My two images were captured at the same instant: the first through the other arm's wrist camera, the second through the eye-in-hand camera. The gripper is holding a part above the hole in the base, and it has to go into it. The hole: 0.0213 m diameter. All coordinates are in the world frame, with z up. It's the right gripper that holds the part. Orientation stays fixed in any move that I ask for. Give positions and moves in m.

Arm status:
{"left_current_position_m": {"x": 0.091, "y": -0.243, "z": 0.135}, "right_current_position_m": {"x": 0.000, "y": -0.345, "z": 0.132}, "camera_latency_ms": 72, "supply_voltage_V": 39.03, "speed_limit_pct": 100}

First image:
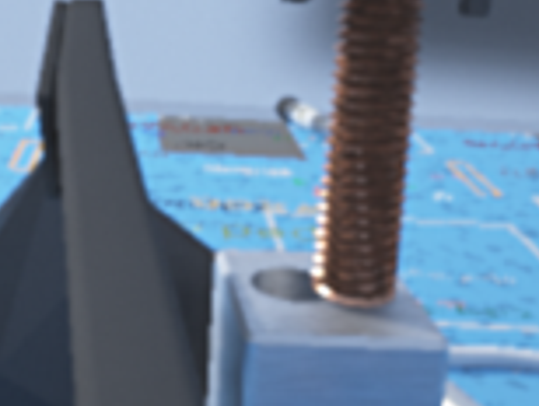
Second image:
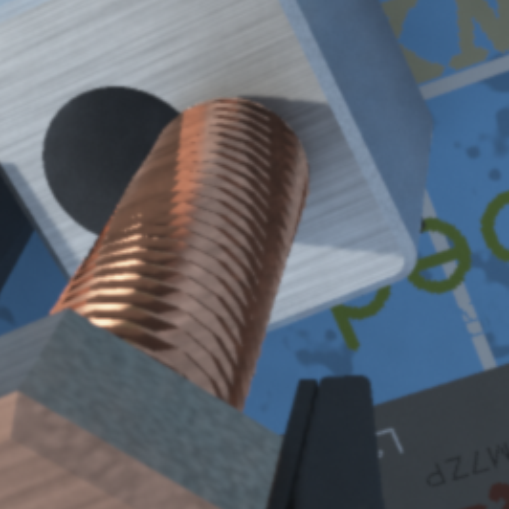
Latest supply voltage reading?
39.03 V
